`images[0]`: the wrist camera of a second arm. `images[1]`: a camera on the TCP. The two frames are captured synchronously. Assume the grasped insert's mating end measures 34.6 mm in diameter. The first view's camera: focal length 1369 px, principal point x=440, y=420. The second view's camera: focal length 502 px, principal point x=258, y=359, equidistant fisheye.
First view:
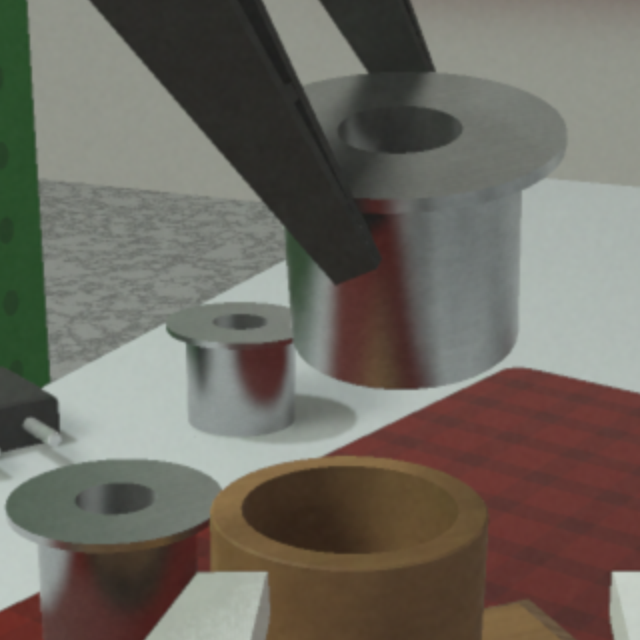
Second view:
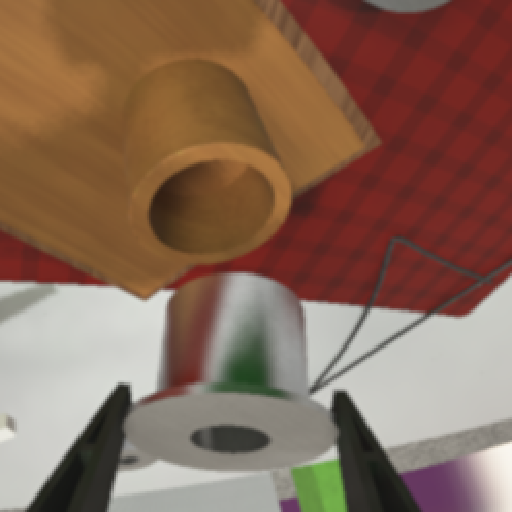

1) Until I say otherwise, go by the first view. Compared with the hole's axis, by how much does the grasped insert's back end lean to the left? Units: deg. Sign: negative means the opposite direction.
+3
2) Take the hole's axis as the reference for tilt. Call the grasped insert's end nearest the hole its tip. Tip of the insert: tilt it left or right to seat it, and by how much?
Left by 3°
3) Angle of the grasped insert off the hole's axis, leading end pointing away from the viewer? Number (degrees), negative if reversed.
+14
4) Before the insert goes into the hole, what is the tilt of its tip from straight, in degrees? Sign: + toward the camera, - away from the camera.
-14°
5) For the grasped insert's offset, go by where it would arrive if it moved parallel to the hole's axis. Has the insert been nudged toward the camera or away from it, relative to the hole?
Toward it
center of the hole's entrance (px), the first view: x=350, y=506
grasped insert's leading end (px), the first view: x=405, y=329
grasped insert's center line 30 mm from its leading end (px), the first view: x=400, y=145
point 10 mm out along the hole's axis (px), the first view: x=351, y=449
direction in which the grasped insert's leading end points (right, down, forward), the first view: [0.01, 0.83, 0.56]
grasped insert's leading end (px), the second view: x=234, y=317
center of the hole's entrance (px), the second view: x=212, y=210
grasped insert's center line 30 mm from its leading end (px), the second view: x=230, y=430
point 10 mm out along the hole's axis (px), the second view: x=219, y=236
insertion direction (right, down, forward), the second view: [-0.23, -0.85, 0.48]
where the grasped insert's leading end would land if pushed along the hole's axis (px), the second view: x=212, y=231
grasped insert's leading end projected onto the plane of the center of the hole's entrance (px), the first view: x=399, y=512
